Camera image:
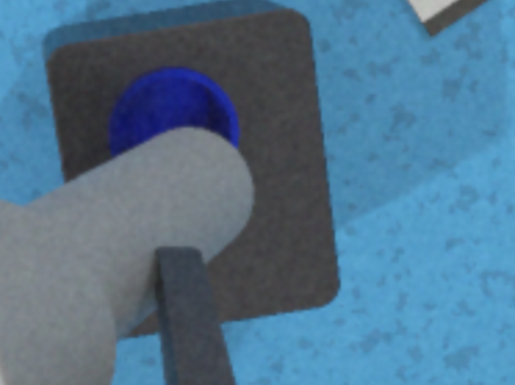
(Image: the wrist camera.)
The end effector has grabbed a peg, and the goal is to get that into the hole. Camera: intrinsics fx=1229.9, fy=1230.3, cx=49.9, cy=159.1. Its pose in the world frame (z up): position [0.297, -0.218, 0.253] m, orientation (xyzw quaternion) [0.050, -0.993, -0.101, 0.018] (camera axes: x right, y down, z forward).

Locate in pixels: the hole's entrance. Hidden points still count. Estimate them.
[174, 134]
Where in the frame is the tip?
[193, 189]
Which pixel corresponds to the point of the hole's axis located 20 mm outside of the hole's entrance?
[189, 156]
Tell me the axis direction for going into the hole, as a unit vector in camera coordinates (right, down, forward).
[-0.03, -0.20, 0.98]
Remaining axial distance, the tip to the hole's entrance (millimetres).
Unclear when looking along the axis: probably 11 to 34 mm. A side view would settle it.
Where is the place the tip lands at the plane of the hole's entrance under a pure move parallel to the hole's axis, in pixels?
[173, 156]
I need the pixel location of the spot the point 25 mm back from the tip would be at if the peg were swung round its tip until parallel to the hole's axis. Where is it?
[218, 229]
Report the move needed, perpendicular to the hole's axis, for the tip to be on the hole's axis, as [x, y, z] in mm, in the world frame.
[0.3, -4.0, 0.0]
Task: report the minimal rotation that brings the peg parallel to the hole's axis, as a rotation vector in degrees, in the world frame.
[3, -25, 0]
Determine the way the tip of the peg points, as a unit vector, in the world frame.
[-0.43, -0.05, -0.90]
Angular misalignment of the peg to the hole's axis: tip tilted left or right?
right
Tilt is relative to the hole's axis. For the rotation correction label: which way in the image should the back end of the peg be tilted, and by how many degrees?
Right, 26°
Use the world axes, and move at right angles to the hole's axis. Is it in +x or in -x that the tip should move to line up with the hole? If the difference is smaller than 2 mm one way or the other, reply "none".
none
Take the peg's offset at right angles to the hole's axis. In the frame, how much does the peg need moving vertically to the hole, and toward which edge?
4 mm, toward the top edge
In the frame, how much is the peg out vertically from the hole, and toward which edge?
4 mm, toward the bottom edge
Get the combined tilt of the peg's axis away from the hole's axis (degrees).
26
